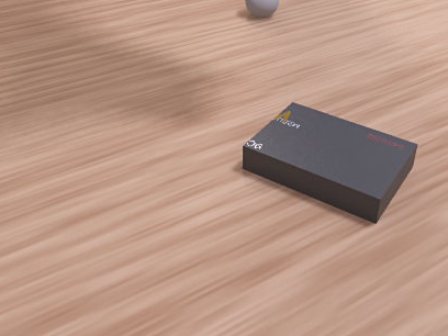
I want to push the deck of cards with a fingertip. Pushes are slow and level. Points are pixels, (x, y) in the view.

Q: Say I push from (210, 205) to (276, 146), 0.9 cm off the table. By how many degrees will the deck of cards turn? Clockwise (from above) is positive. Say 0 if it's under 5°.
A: 29
